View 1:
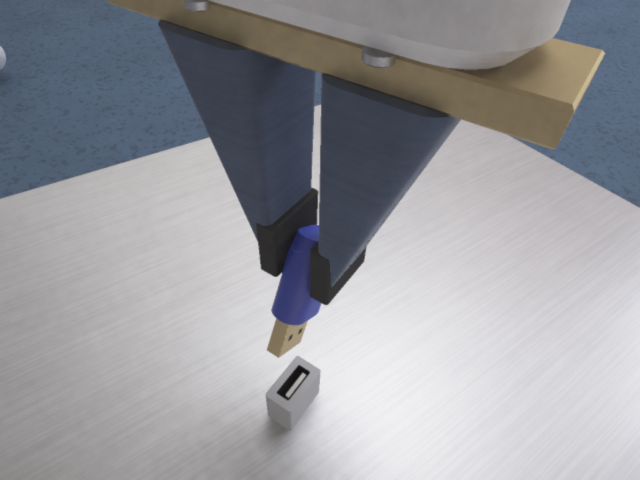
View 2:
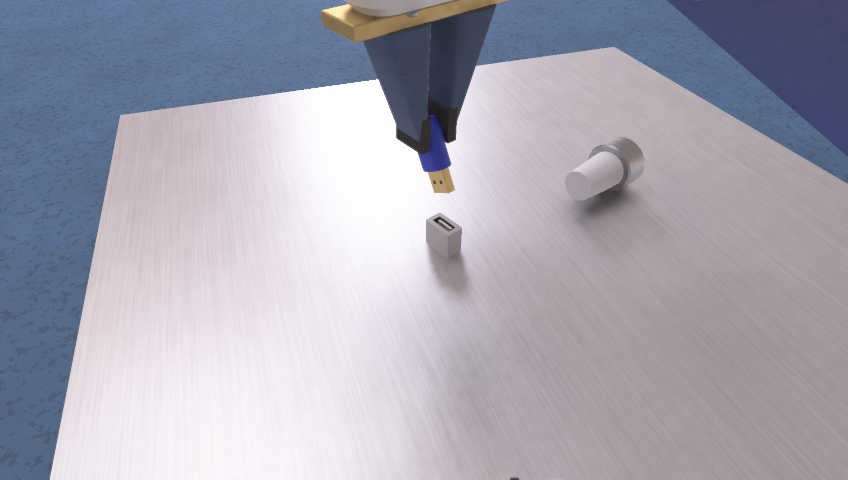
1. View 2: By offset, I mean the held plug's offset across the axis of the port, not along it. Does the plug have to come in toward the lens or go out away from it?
out
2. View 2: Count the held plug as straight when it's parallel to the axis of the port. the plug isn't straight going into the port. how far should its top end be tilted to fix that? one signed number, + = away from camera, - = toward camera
-21°
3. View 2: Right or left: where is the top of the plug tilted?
left
